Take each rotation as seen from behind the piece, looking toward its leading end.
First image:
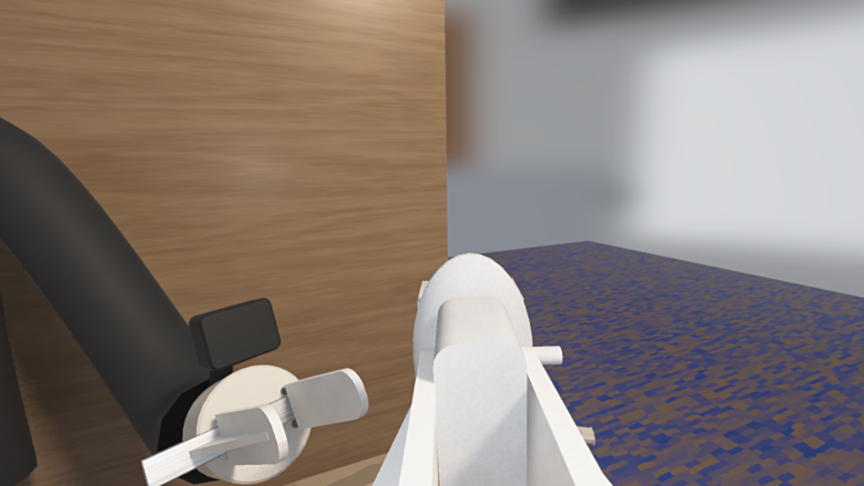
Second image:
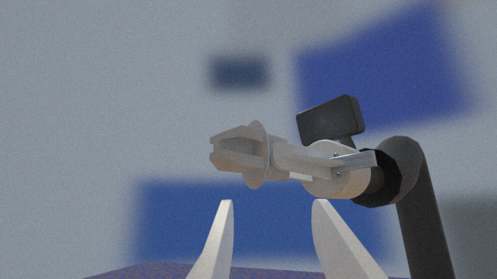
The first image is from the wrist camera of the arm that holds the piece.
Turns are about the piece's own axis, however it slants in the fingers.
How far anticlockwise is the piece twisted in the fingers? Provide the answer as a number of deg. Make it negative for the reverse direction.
+2
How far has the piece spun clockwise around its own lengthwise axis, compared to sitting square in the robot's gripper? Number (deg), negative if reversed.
-2
